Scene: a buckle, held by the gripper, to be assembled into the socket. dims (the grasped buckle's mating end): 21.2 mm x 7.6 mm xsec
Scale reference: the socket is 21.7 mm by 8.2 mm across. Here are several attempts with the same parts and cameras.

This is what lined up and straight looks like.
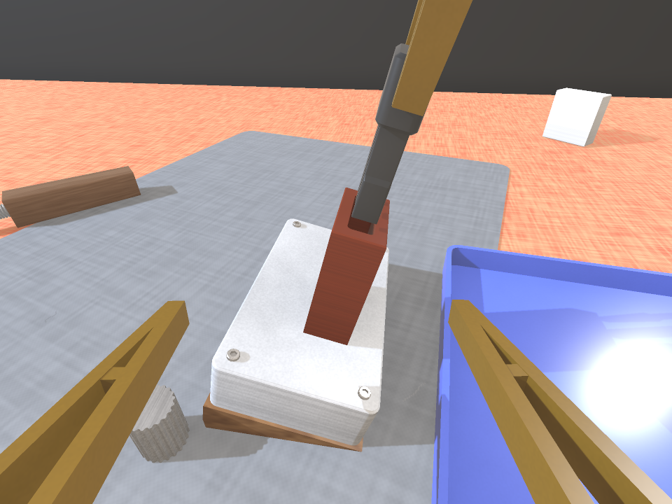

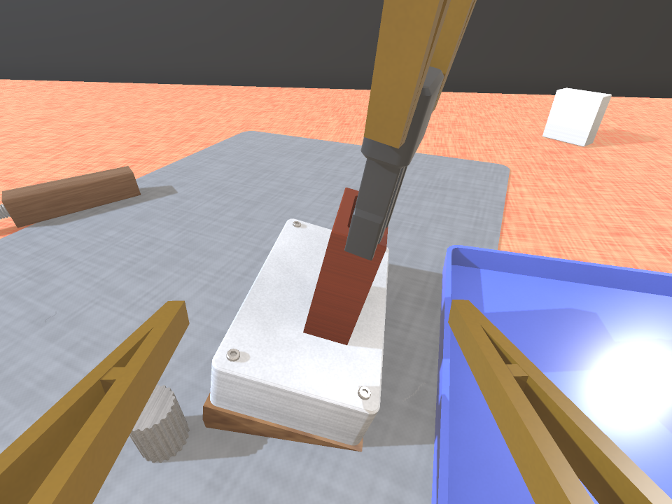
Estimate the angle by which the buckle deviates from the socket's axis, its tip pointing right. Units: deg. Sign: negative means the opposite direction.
3
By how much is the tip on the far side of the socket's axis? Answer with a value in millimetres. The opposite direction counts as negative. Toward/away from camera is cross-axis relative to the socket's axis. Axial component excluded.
-13
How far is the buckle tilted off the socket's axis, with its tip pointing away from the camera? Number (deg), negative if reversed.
3
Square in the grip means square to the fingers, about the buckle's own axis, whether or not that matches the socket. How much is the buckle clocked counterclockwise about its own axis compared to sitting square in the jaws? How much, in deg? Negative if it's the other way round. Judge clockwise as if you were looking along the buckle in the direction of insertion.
4
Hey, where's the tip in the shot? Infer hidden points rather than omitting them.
x=367, y=236
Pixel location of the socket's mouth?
x=364, y=213
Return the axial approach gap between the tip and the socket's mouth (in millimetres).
1 mm

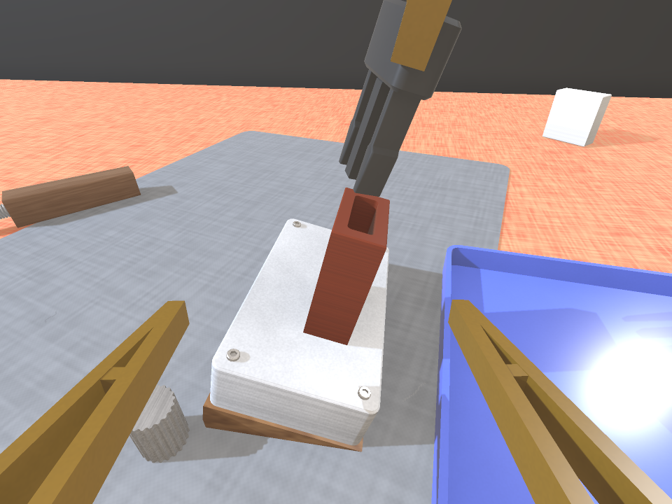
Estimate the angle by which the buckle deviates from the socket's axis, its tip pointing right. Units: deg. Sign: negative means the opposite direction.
-3
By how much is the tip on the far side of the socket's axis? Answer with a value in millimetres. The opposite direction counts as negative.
-2
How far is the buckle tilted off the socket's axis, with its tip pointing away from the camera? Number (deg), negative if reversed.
-1
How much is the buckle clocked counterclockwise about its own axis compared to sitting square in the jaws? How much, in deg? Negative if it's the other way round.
22
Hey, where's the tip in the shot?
x=358, y=177
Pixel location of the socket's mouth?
x=364, y=213
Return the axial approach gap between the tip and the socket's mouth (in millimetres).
11 mm

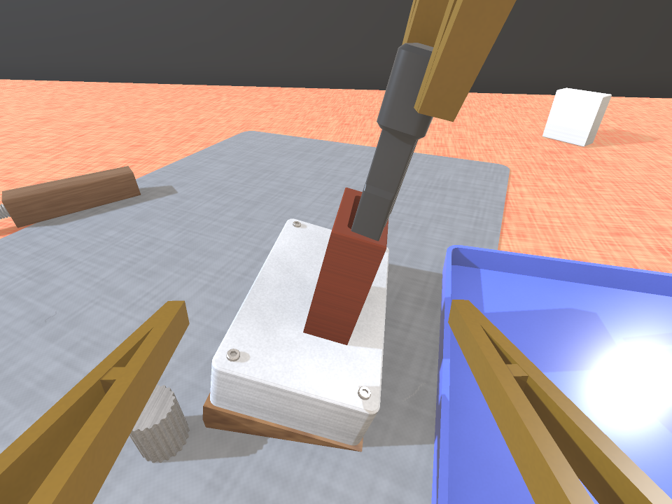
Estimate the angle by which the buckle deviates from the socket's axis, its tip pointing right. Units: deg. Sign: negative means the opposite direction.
1
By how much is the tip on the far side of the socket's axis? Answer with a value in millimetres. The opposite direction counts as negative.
-12
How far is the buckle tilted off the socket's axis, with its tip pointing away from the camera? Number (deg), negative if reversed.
-2
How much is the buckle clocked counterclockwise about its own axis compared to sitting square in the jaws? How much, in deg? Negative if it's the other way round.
-18
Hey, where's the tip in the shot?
x=372, y=220
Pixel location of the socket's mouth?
x=364, y=213
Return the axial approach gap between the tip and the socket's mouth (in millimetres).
5 mm

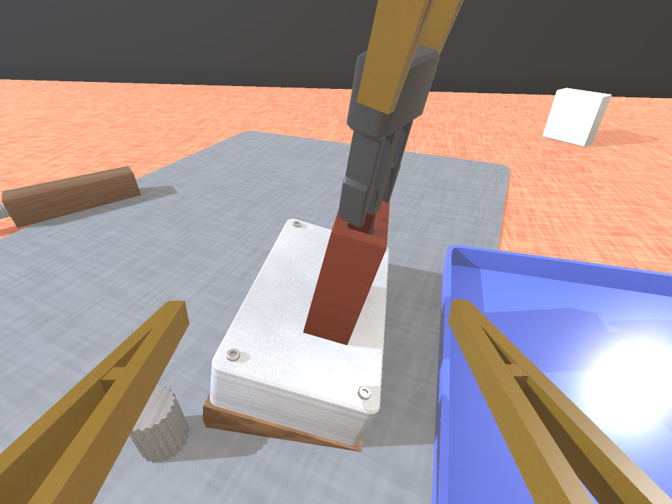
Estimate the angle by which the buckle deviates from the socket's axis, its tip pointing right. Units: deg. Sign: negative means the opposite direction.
4
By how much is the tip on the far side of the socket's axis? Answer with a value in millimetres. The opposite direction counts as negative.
-3
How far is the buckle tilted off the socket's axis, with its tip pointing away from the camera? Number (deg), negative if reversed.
6
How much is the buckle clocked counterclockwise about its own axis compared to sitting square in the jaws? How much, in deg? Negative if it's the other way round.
-9
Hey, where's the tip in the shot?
x=364, y=208
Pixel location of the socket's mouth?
x=364, y=213
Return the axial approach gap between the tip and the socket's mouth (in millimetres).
3 mm
